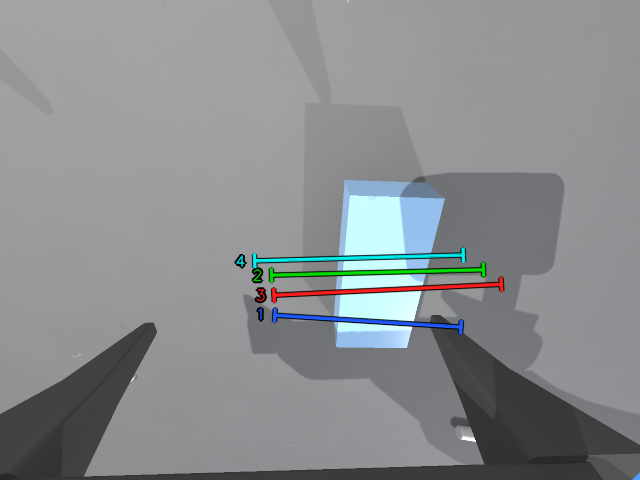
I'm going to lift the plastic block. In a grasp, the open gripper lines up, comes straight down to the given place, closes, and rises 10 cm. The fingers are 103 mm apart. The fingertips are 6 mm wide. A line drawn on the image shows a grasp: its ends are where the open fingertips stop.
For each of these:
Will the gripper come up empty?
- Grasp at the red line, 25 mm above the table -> Yes
